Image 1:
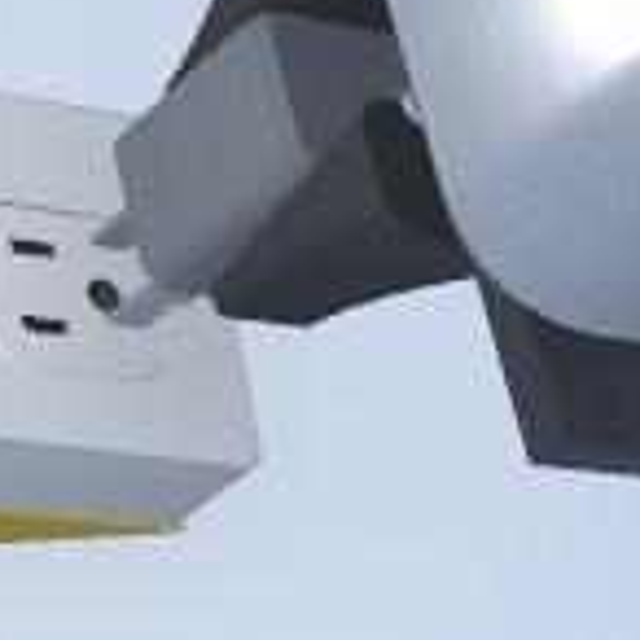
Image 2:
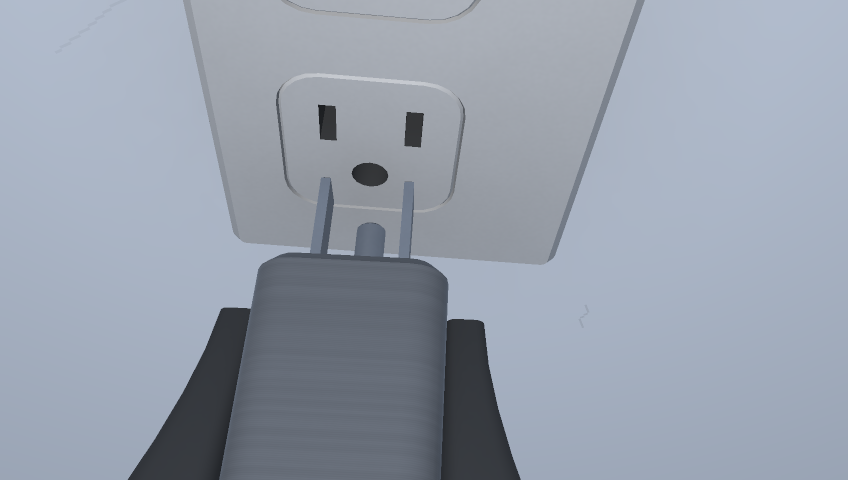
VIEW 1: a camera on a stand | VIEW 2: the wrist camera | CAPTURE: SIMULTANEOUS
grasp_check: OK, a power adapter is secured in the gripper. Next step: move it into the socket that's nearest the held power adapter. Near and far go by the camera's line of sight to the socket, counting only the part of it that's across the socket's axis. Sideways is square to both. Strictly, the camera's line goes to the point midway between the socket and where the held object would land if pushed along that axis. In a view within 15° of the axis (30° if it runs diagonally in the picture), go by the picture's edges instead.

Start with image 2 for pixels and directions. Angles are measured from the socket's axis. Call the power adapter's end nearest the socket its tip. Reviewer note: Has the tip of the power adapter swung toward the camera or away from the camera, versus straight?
The tip has swung 3.4° toward the camera.
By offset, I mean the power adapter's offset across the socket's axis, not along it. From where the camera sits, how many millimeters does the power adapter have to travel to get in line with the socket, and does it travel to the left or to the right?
1 mm, to the left
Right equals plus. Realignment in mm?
-1 mm
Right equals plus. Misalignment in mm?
1 mm
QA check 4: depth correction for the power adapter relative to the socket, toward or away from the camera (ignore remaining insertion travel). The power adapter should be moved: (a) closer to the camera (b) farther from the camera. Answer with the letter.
a
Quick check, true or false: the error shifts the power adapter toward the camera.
False
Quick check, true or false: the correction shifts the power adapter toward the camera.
True
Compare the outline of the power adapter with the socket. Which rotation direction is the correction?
Clockwise
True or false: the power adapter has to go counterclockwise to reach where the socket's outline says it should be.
False.
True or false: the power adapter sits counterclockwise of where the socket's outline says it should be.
True.
